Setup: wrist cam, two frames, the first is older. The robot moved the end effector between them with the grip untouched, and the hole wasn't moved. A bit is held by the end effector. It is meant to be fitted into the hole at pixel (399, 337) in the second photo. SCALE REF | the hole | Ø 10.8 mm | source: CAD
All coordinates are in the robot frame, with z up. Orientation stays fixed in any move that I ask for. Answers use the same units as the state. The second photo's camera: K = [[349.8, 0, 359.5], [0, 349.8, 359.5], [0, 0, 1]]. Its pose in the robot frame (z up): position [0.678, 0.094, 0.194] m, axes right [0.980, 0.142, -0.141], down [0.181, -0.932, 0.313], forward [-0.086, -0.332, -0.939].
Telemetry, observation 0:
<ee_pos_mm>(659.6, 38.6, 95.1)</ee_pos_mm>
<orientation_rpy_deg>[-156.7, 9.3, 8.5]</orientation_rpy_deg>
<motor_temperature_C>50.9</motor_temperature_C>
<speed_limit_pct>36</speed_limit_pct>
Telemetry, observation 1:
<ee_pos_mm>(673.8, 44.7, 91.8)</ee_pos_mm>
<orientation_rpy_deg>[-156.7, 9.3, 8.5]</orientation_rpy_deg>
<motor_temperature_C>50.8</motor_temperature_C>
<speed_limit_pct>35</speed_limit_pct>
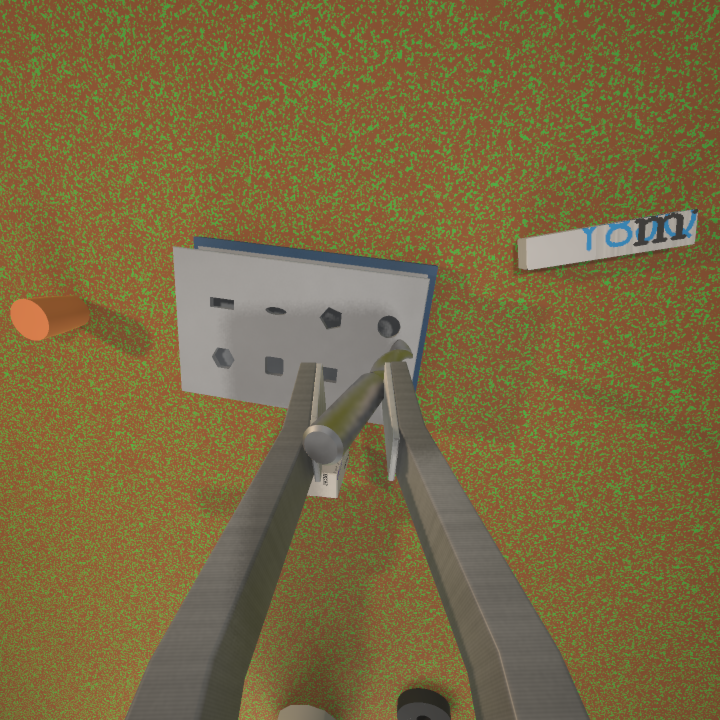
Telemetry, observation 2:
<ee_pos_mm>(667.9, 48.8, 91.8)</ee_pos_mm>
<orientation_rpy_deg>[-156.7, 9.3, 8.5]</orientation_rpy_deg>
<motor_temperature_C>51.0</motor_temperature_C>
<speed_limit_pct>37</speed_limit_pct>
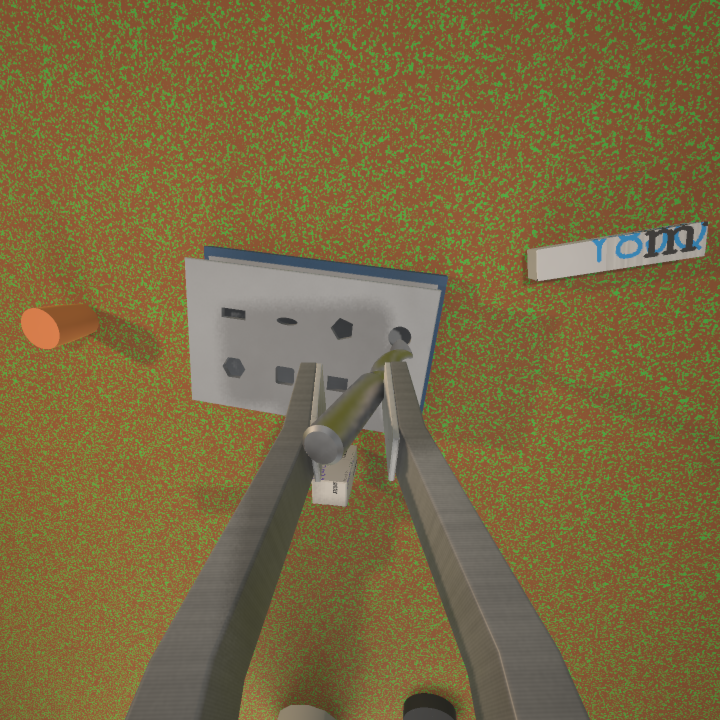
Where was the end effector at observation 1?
(673.8, 44.7, 91.8)

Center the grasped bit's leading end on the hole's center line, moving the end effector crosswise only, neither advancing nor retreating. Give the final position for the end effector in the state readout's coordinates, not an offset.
(665.0, 51.3, 91.8)

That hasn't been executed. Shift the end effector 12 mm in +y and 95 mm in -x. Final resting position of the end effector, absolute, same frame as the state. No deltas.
(572.9, 60.8, 91.8)
